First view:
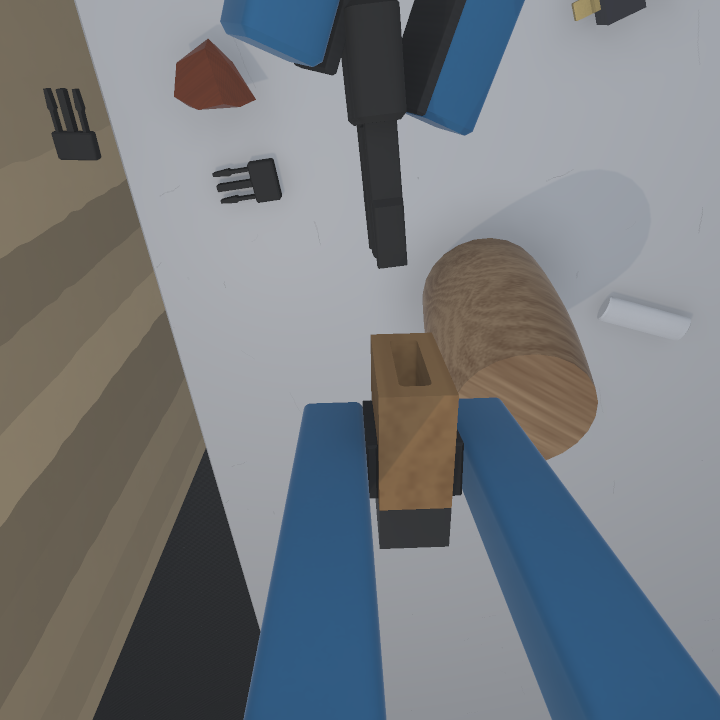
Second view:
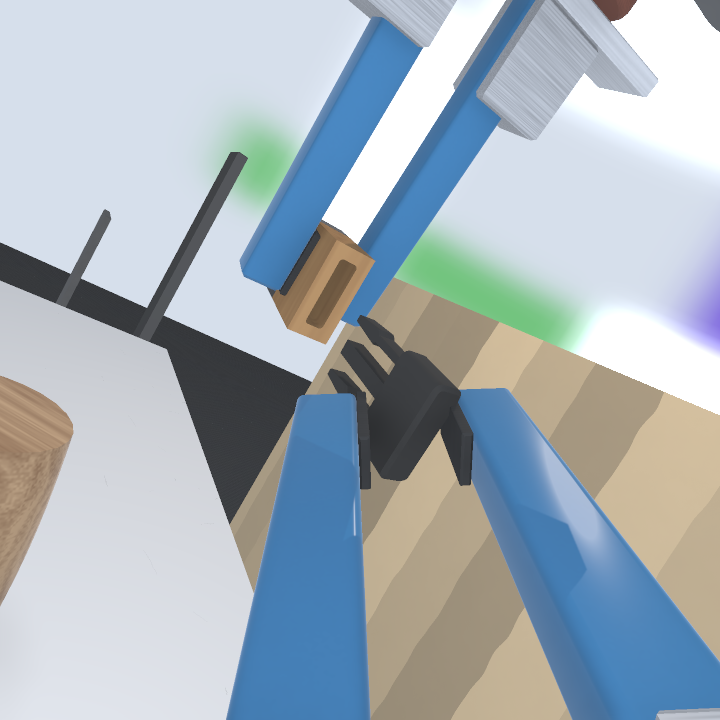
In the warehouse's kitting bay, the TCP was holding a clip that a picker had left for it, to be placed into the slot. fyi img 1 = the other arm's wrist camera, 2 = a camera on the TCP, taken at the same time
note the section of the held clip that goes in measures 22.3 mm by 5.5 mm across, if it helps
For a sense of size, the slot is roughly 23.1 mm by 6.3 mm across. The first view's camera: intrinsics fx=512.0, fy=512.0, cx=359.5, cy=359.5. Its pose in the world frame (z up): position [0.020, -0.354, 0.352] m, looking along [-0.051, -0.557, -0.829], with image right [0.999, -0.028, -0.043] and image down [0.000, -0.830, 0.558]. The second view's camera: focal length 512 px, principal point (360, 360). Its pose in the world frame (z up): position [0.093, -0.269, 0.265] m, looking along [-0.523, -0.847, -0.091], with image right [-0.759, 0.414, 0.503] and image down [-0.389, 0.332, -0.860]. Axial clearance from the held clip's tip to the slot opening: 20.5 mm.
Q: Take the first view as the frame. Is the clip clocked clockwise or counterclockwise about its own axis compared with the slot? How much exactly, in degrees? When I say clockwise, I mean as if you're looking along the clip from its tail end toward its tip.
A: counterclockwise, 2°
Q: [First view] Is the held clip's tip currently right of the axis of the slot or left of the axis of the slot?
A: left
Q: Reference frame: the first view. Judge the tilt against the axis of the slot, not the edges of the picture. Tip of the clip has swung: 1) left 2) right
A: 2
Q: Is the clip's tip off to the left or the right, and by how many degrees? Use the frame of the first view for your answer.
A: The right, 5°
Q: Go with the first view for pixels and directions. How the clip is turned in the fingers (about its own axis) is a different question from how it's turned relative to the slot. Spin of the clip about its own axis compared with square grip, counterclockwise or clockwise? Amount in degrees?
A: clockwise, 32°
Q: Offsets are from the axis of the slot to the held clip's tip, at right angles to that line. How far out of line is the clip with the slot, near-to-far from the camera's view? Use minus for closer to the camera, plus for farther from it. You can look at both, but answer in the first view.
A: +6.4 mm
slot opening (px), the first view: (408, 360)
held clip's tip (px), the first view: (386, 255)
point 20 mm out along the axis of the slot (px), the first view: (410, 265)
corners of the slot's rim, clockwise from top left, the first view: (389, 340), (416, 339), (432, 385), (399, 386)
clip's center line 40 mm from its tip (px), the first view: (365, 24)
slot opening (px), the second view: (331, 294)
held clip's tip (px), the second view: (351, 347)
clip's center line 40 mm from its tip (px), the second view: (419, 433)
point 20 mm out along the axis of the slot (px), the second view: (351, 321)
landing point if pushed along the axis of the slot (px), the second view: (331, 318)
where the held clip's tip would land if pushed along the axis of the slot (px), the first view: (386, 348)
